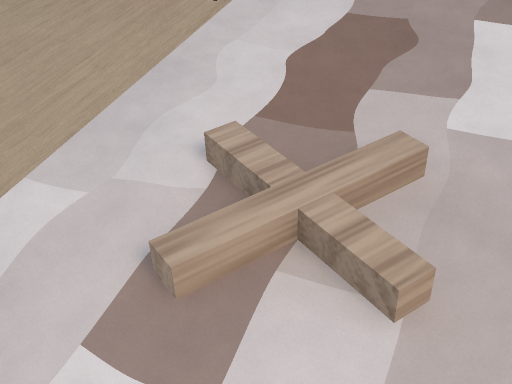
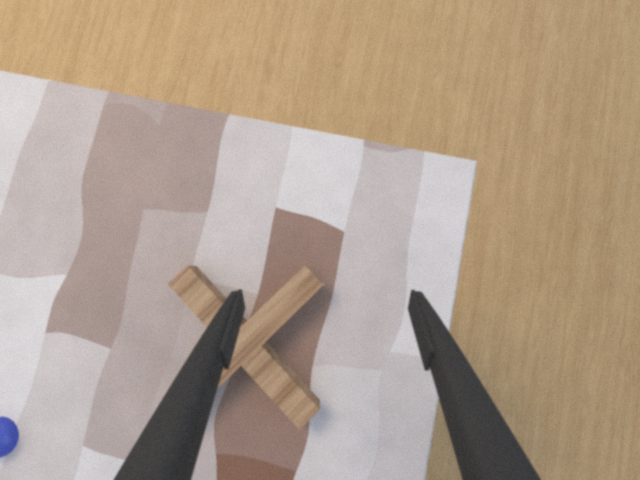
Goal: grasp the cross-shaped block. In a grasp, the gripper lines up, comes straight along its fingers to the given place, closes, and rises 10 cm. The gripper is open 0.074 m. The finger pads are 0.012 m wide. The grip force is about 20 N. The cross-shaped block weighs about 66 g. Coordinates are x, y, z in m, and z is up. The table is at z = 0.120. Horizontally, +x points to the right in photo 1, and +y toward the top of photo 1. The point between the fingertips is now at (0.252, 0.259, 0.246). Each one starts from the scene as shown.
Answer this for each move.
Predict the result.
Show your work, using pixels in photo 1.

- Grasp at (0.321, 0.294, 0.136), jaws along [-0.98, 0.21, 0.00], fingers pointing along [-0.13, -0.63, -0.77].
Open fingertips: (225, 181) and (375, 196)
Their height above the table: 0.016 m
Way in: clear.
The fingers overlap it by 0.009 m from their tips.
They meet a corner or a slope.
That's too steep for friction to hold.
Answer: It slips out of the fingers as they lift.

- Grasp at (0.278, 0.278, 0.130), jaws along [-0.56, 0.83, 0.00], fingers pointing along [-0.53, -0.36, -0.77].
Open fingertips: (171, 185) and (251, 266)
Their height above the table: 0.010 m
Way in: clear.
The fingers overlap it by 0.016 m from their tips.
Width at the pads: 0.022 m
Once gripped, the pads press on it head-on.
Weight: about 66 g
Center of mass: (301, 204)
The pads can hold that.
Answer: It's held firmly, and lifts cleanly.

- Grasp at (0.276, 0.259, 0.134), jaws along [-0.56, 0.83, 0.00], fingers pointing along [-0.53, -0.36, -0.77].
Open fingertips: (162, 201) and (246, 292)
Their height above the table: 0.014 m
Way in: clear.
The fingers overlap it by 0.011 m from their tips.
Width at the pads: 0.020 m
Once gripped, the pads press on it head-on.
Weight: about 66 g
Center of mass: (301, 204)
The pads can hold that.
Answer: It's held firmly, and lifts cleanly.
